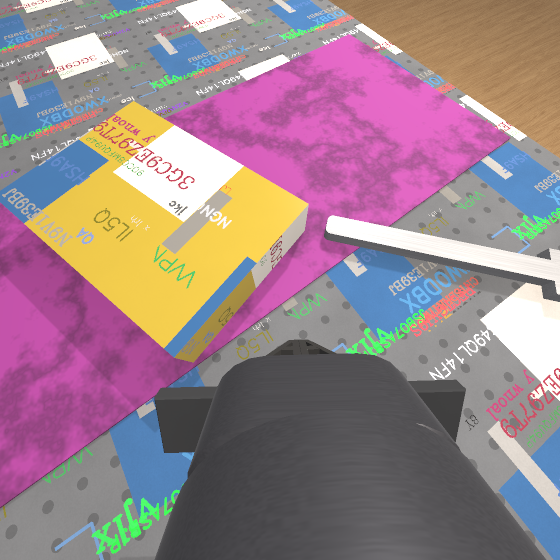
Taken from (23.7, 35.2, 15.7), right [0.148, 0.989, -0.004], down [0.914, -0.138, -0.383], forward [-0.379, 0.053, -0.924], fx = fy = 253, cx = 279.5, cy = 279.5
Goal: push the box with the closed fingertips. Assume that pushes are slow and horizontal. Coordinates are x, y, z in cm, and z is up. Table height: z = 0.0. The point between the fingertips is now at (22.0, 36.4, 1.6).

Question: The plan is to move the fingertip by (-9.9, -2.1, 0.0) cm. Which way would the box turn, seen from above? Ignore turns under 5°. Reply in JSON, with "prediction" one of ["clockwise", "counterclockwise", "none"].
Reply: {"prediction": "counterclockwise"}

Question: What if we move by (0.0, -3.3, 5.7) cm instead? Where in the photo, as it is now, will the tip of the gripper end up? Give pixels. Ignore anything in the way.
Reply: (210, 339)

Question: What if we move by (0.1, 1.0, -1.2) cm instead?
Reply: (314, 350)
